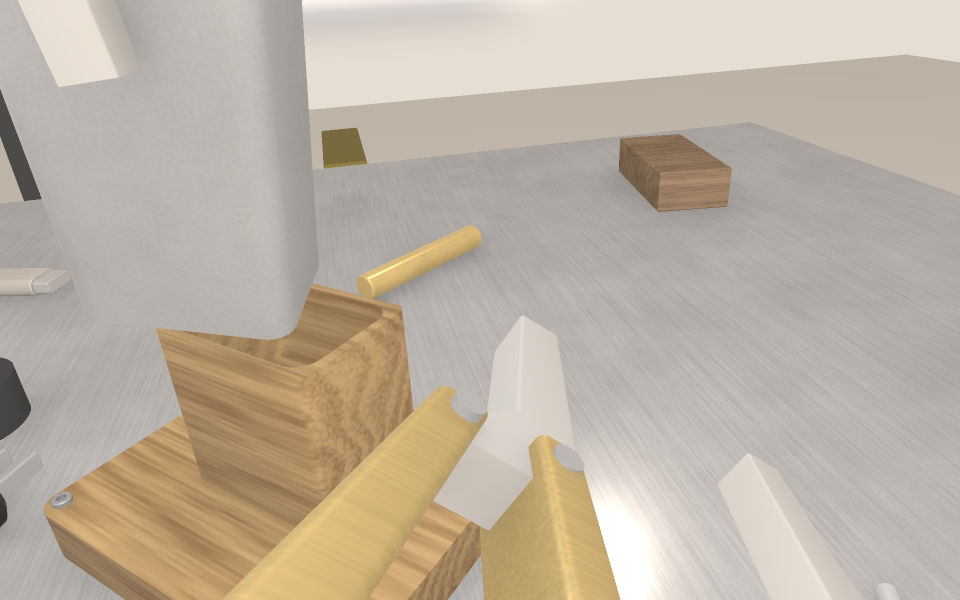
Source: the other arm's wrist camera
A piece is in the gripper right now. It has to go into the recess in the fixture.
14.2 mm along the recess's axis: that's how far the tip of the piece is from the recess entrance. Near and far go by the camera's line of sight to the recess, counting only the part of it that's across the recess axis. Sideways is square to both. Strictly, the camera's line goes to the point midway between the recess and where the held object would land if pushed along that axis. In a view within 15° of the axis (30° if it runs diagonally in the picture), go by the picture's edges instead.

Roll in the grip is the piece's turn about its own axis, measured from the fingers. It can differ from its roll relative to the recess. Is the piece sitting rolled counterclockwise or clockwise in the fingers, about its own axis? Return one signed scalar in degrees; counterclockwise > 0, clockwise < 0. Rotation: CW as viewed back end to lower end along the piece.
-2

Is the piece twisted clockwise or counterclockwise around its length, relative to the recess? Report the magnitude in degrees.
29° counterclockwise

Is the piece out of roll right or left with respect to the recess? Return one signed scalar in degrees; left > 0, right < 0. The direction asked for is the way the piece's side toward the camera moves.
-29

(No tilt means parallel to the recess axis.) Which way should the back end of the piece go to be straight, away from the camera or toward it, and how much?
Away from the camera, 17 degrees.

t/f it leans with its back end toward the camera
true

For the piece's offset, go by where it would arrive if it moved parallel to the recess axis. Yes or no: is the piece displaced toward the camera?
Yes

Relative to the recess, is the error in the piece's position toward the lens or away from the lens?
Toward the lens

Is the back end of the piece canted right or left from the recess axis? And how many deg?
3° right

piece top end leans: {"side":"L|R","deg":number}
{"side":"R","deg":3}
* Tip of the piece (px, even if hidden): (209, 285)
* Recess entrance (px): (279, 317)
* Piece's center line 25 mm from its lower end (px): (192, 204)
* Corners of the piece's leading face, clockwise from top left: (139, 236), (320, 256), (289, 342), (79, 319)
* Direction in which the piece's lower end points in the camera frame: [-0.11, 0.75, 0.65]
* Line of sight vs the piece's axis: 50°
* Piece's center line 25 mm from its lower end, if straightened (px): (185, 192)
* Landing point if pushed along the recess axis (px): (221, 333)
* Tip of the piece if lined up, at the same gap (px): (270, 270)
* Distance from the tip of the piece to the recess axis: 1.6 cm
